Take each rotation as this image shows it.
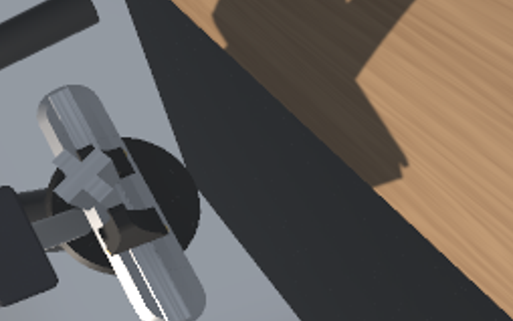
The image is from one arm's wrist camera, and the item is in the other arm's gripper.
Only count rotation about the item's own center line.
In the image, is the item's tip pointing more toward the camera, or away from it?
toward
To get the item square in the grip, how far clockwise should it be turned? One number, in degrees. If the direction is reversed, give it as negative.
22
